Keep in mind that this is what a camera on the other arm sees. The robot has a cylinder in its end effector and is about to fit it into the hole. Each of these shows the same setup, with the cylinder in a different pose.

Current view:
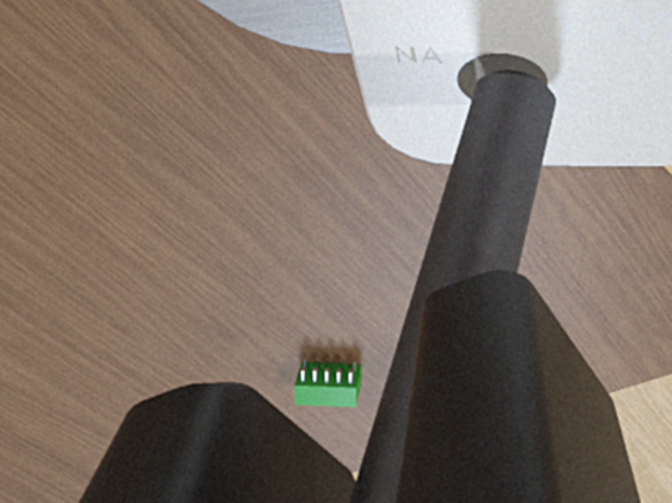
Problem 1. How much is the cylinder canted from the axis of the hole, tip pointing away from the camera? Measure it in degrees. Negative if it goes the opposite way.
-10
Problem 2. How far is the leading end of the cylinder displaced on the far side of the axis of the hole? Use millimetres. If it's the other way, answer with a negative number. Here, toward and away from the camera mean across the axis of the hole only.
-0.5
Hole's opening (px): (502, 82)

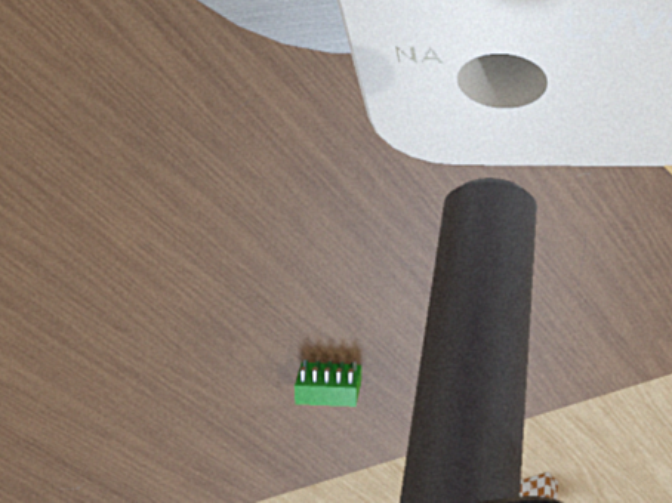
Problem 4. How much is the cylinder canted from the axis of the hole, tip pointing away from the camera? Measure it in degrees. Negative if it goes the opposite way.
0
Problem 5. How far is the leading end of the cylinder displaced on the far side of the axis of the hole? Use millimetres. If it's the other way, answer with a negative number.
-0.2
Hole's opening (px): (502, 82)

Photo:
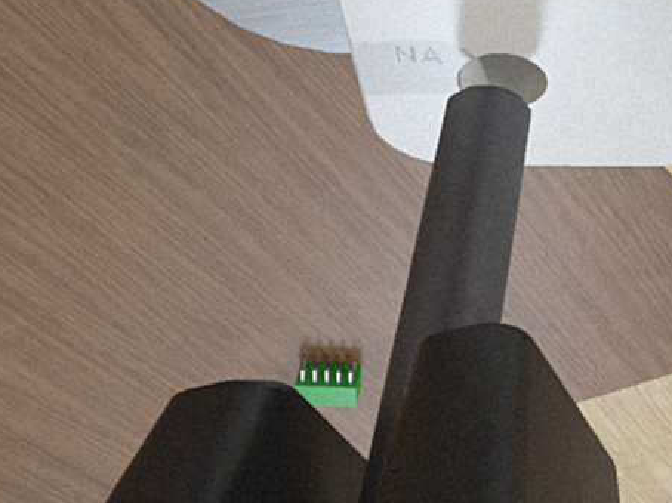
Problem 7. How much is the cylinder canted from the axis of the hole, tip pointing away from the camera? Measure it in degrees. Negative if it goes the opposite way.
-10
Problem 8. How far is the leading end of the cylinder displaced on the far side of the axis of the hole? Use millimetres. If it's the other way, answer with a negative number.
-1.3
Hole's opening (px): (502, 82)

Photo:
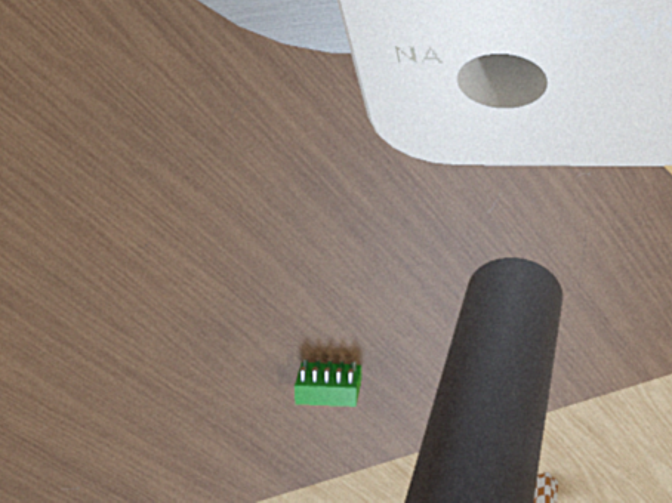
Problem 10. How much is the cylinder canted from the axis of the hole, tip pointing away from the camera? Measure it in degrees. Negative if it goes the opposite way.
21
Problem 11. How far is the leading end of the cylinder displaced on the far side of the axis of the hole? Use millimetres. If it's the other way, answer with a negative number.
1.5
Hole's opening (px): (502, 82)

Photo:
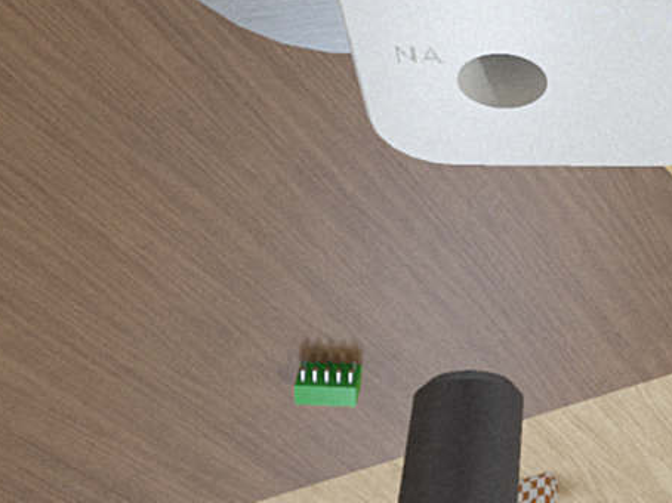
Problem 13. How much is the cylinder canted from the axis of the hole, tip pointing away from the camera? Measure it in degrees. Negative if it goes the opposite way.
0
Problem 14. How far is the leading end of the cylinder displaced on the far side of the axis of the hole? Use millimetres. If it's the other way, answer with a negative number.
0.0
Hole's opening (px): (502, 82)
